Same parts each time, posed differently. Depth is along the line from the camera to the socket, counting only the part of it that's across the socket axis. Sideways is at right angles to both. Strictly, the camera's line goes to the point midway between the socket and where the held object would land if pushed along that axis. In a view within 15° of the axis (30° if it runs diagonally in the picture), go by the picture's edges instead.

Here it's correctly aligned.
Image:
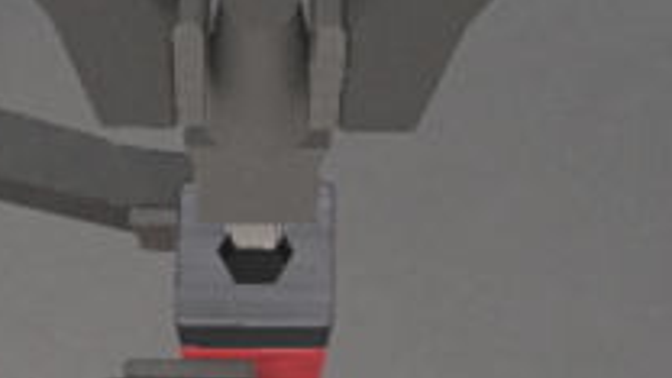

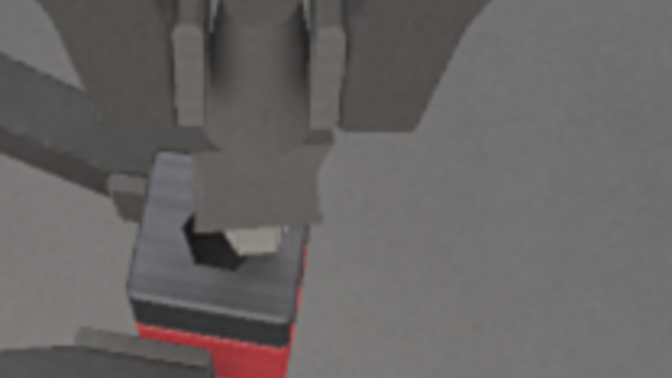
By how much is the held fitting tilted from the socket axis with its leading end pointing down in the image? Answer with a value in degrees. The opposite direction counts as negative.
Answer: 0
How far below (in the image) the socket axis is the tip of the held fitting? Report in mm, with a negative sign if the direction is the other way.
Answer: 0
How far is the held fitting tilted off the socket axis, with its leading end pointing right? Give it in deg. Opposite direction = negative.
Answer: 0
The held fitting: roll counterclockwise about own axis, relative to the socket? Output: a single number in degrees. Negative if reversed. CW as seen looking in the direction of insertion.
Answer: 14
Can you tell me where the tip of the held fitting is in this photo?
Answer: (255, 223)
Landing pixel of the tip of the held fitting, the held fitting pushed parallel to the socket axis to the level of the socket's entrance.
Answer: (254, 232)
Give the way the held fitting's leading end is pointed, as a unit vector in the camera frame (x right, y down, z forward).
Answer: [-0.04, 0.34, 0.94]

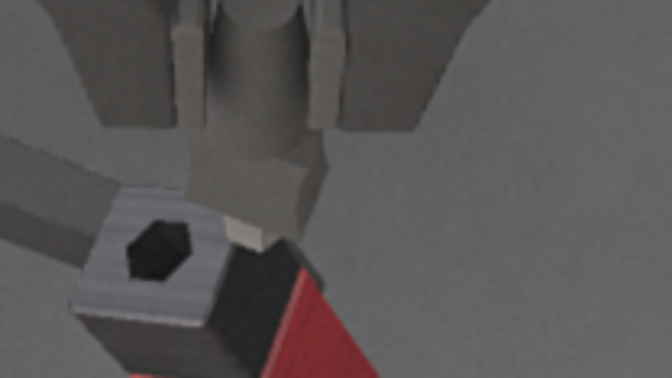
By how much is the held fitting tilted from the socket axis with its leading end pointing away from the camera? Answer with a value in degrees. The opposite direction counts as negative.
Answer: 30
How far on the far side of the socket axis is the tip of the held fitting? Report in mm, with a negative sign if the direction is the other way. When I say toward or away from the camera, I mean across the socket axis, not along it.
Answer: -7
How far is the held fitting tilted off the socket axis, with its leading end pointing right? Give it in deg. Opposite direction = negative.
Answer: -8
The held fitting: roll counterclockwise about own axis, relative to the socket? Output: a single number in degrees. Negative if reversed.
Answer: -5
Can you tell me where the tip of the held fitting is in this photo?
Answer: (256, 218)
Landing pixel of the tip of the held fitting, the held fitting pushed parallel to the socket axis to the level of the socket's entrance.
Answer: (268, 235)
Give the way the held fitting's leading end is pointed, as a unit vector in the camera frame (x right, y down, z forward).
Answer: [-0.04, 0.33, 0.94]

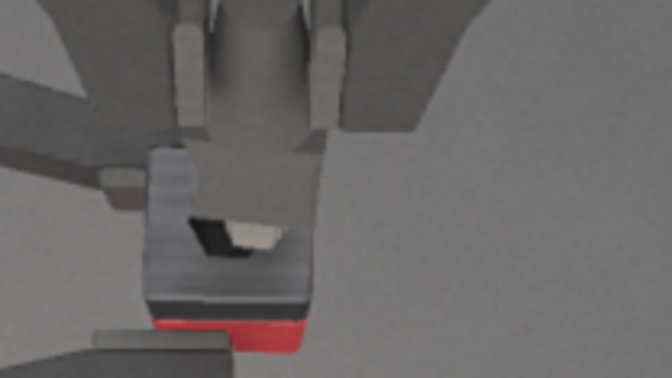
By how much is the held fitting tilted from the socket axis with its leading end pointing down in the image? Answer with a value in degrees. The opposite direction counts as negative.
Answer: 3
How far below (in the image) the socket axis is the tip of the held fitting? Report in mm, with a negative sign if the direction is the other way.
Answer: 0
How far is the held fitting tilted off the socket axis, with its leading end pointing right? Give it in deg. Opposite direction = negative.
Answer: 0
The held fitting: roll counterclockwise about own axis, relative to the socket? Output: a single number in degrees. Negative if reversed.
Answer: -6
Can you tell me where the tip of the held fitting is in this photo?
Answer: (256, 218)
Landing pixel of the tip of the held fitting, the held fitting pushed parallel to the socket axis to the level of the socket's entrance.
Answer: (256, 220)
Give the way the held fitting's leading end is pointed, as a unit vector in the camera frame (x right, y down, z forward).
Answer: [-0.04, 0.33, 0.94]

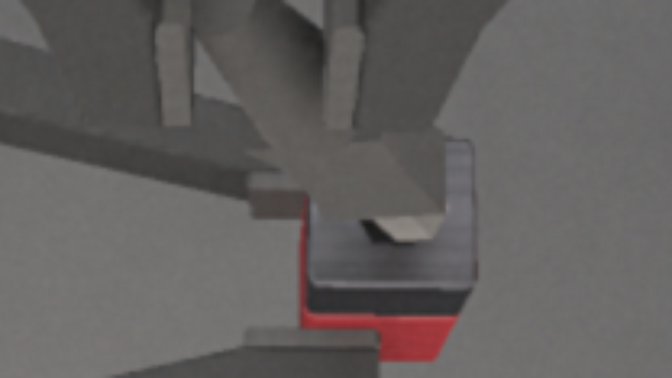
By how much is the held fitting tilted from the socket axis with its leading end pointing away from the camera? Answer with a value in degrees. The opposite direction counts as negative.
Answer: 7
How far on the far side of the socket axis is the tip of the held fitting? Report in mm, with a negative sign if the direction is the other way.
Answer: -1
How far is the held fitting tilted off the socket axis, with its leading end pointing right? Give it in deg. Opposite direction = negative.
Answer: 17
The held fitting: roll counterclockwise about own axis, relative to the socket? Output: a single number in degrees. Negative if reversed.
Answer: 0
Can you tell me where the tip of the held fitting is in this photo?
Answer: (414, 210)
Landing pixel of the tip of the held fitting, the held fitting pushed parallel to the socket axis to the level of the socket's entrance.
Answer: (410, 223)
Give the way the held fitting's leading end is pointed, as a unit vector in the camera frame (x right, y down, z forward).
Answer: [0.27, 0.31, 0.91]

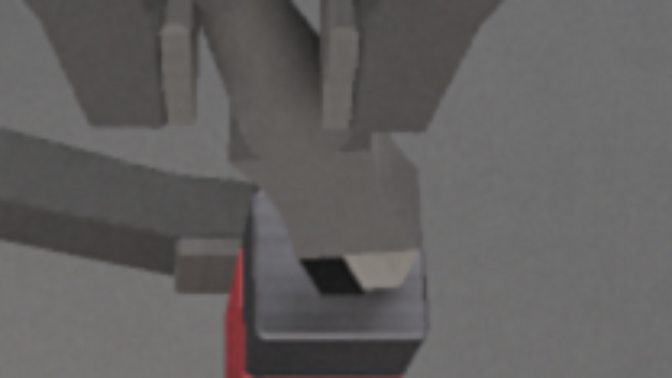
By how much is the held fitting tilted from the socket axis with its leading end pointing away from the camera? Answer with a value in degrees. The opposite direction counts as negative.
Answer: 8
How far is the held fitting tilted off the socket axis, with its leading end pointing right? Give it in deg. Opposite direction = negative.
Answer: 17
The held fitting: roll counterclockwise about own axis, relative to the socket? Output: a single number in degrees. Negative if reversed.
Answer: -2
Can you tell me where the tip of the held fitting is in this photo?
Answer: (382, 258)
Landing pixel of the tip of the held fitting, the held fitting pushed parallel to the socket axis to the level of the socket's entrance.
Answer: (380, 262)
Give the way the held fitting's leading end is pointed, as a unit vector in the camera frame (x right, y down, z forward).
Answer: [0.21, 0.41, 0.89]

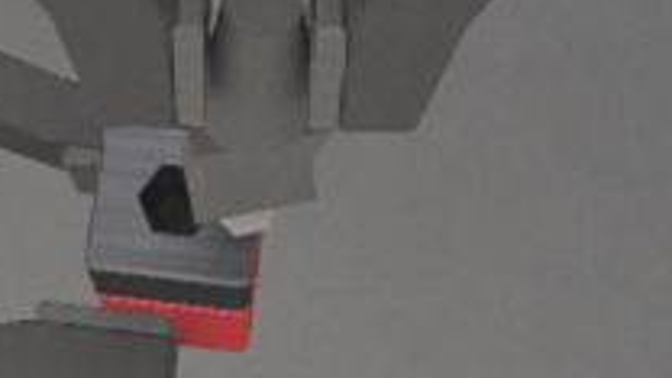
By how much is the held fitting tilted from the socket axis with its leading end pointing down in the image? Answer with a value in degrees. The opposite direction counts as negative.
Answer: -1
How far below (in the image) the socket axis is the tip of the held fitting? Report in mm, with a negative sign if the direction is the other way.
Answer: 1
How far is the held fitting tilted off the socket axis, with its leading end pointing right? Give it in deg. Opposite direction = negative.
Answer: -1
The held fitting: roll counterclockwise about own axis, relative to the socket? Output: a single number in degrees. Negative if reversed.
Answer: 19
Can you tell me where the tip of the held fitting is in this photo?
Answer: (245, 203)
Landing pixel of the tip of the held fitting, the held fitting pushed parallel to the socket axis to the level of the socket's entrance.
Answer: (245, 210)
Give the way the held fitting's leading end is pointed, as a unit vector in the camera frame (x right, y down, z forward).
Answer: [-0.06, 0.29, 0.95]

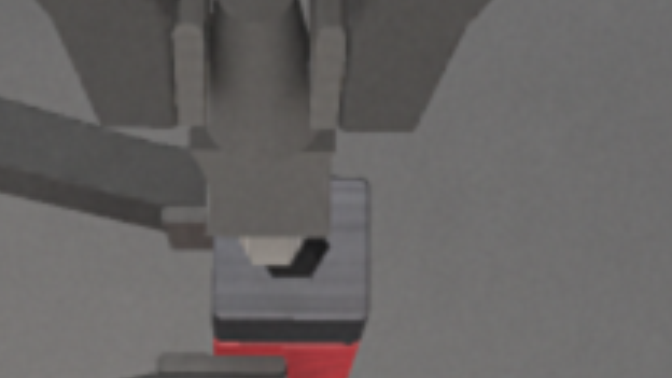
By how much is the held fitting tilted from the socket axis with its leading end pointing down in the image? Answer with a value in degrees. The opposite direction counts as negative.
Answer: 1
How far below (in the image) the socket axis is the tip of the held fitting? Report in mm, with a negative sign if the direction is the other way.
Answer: 3
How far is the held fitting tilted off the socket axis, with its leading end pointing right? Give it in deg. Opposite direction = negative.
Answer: 2
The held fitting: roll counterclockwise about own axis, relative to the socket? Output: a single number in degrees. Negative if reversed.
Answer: 0
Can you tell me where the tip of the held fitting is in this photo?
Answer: (271, 234)
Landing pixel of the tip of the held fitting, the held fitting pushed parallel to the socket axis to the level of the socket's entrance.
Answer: (268, 271)
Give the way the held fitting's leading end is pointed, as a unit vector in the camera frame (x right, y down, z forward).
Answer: [-0.01, 0.36, 0.93]
